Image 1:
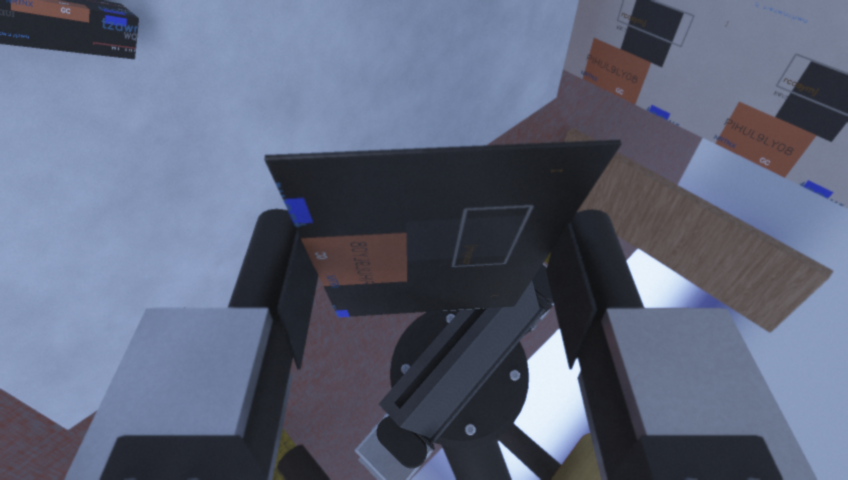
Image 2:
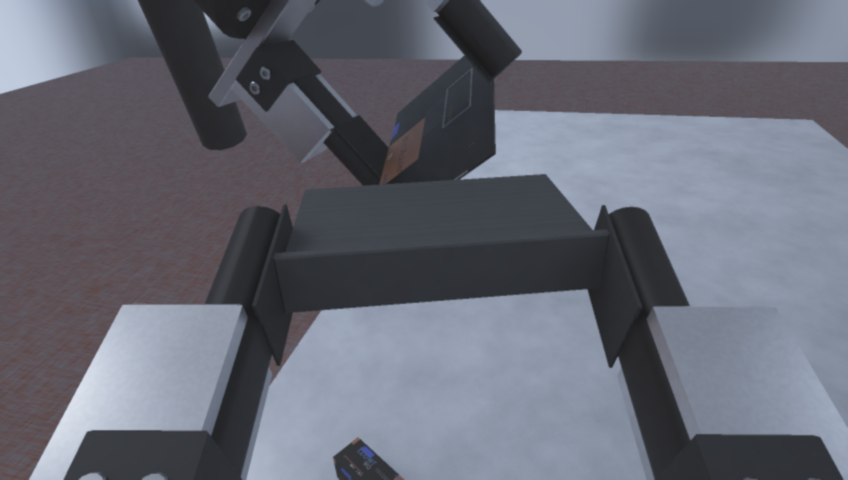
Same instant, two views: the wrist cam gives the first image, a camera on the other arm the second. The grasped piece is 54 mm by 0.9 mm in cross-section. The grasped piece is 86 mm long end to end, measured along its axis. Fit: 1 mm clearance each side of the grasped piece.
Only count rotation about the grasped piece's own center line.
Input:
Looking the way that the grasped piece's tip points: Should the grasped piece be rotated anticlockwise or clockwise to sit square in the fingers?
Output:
clockwise
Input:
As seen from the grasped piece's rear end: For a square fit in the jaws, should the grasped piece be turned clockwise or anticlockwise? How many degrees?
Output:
4° clockwise
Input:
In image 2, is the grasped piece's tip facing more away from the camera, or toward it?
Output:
toward
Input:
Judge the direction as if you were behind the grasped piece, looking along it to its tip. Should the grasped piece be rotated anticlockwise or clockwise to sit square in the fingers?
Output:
clockwise
